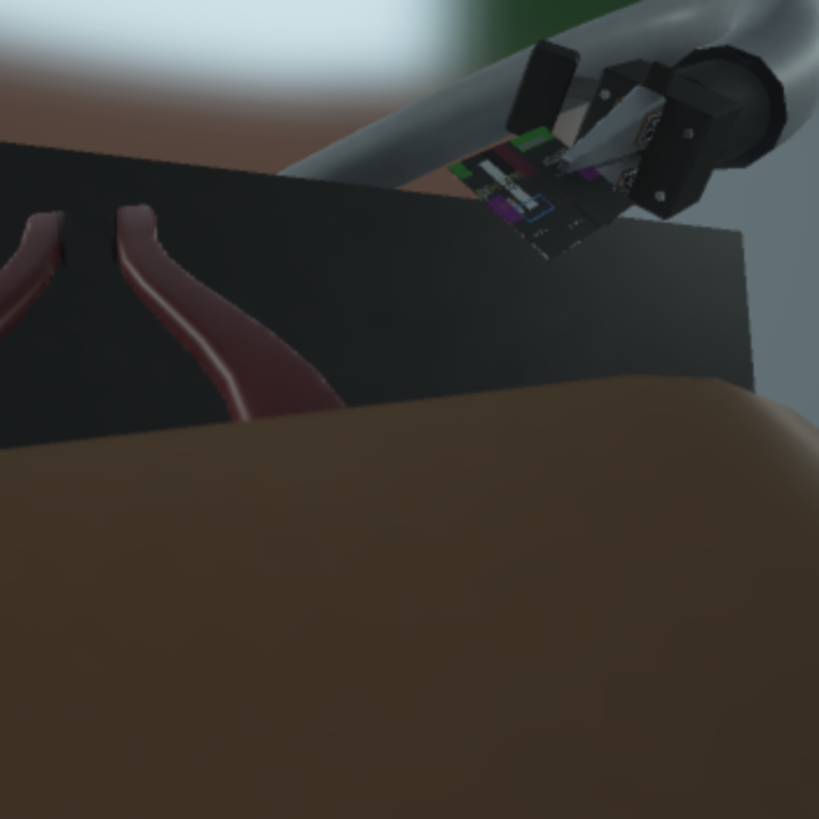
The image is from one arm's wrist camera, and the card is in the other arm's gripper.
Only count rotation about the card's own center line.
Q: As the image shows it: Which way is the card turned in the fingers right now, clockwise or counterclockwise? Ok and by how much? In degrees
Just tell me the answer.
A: clockwise, 15 degrees
